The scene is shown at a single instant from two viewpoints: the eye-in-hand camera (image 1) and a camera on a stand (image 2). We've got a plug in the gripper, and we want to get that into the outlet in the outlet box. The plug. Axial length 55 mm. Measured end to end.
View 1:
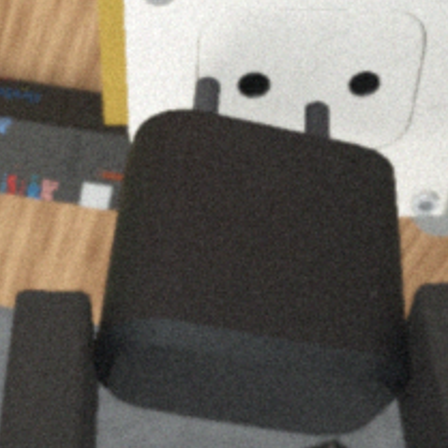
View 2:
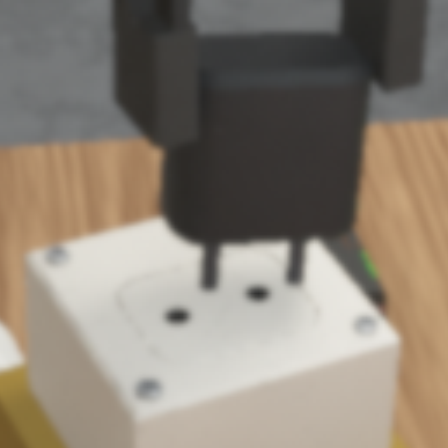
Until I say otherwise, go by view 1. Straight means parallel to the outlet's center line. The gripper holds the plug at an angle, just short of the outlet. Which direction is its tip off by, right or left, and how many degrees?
Right, 7 degrees

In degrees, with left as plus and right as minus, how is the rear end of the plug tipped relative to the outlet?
+7°

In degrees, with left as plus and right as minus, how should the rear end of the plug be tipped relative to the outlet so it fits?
-7°

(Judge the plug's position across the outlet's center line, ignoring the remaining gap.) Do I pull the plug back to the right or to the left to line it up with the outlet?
right

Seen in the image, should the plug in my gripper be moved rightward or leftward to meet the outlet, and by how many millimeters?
Rightward, 8.1 mm

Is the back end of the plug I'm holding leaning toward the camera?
No.

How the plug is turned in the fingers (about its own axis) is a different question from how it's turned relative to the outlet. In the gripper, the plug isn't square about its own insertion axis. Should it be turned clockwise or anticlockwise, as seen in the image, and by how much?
anticlockwise, 13°

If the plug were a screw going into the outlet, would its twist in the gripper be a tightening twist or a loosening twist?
It would be a tightening twist of 13 degrees.

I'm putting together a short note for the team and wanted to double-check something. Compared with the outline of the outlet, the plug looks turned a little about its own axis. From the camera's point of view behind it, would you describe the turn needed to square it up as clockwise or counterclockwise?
Counterclockwise

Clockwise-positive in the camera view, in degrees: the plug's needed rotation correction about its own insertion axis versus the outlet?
-13°
